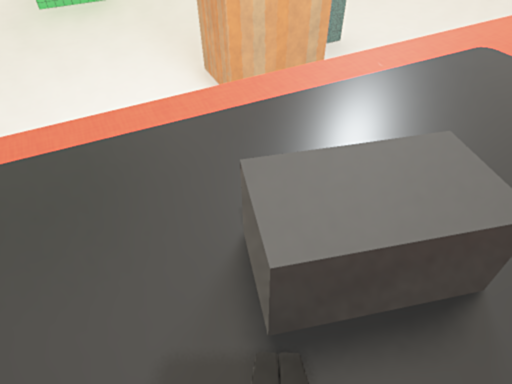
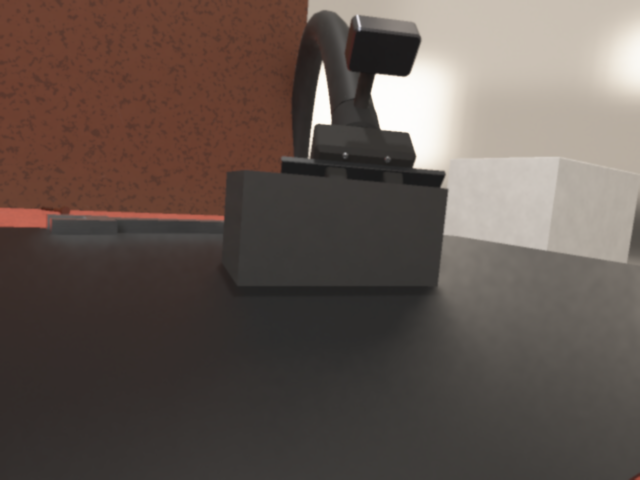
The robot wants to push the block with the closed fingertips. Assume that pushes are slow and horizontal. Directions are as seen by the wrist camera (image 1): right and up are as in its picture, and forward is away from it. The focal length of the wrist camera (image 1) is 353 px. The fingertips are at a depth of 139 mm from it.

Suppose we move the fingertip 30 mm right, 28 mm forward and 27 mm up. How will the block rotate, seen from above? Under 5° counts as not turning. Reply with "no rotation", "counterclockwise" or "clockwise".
clockwise

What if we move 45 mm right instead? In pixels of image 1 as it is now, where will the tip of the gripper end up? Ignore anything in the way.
(393, 364)

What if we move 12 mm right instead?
(308, 364)

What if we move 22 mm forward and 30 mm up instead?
(275, 275)
